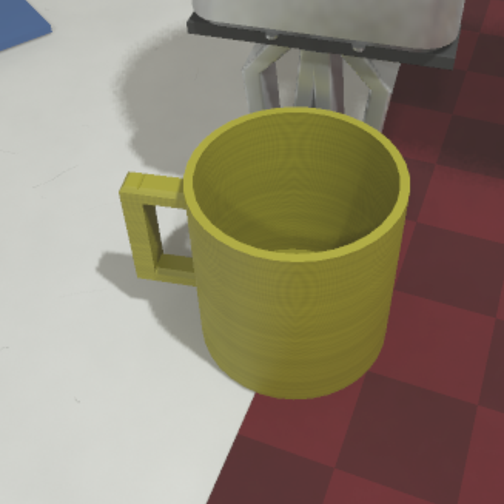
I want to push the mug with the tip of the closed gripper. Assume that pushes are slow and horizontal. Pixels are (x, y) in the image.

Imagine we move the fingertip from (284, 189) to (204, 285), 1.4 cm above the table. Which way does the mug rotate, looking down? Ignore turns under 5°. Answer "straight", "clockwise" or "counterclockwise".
counterclockwise
